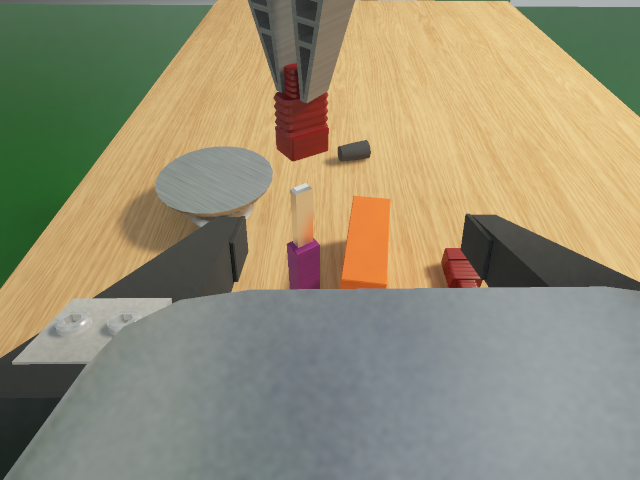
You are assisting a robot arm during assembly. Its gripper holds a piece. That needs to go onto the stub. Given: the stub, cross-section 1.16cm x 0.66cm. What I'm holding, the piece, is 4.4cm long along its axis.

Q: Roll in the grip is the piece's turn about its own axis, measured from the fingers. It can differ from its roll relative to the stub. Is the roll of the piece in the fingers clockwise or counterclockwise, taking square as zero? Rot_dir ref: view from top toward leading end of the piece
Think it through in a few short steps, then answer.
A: Across its leading end, its midline runs from (283, 155) to (320, 144)
Square in the fingers, that would run from (287, 157) to (316, 142)
So it's rolled about 17° clockwise
So: clockwise
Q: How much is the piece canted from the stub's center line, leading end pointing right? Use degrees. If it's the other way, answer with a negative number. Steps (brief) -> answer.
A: Leading end at (302, 149)
20 mm back along its center line: (301, 114)
If it were straight, that would be at (301, 115)
The difference has a component of 0.3 px right
At about 1.98 px/mm, that's 0.3 / 1.98 = 0.2 mm
Its top leans asin(0.2 / 20) = 1° that way, so its leading end points left
So: -1
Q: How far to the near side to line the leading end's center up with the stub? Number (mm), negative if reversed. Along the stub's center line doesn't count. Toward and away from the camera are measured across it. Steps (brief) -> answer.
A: Leading end at (302, 149), stub at (301, 186)
Gap along the axis ≈ 28.3 mm
Pushed straight on, it lands at (303, 192)
Its miss has a component of 5.3 px to the near side
Scale that way ≈ 1.03 px/mm
Offset = 5.3 / 1.03 = 5.1 mm
So: -5.1
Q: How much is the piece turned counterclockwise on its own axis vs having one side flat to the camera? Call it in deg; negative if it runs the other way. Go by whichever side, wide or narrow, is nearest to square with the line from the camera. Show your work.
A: Across its leading end, its midline runs from (283, 155) to (320, 144)
Square to the camera, that would run from (280, 150) to (323, 149)
So it's rolled about 31° counterclockwise
So: 31
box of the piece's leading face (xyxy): [275, 138, 329, 162]
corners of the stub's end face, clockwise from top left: (293, 187), (305, 183), (309, 186), (296, 190)
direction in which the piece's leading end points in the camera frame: [0.00, 0.78, 0.62]
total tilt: 4°
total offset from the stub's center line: 5.3 mm
